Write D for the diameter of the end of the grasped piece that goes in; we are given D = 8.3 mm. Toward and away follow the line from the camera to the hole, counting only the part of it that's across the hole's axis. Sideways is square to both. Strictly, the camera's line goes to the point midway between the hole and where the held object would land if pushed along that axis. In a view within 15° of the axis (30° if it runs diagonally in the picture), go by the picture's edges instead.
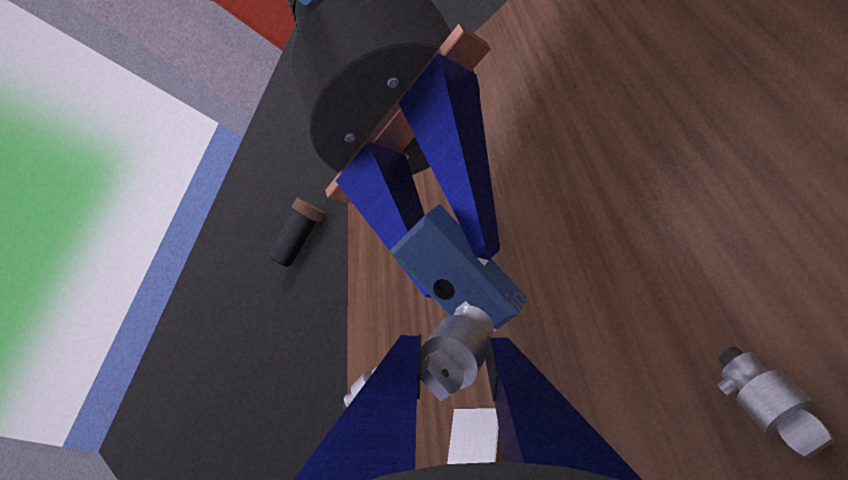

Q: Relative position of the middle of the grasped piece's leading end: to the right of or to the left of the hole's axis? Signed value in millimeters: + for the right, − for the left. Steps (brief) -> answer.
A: Tip at [477, 317], hole at [443, 289]
Gap along the axis ≈ 9.9 mm
Pushed straight in, it lands at [486, 303]
Its miss has a component of 42.4 px to the right
Scale that way ≈ 2.81 px/mm
Offset = 42.4 / 2.81 = 15.1 mm
Answer: 15.1
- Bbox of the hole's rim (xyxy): [433, 279, 454, 300]
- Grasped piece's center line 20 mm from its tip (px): [457, 348]
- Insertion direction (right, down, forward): [0.39, -0.35, 0.85]
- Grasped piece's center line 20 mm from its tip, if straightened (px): [457, 348]
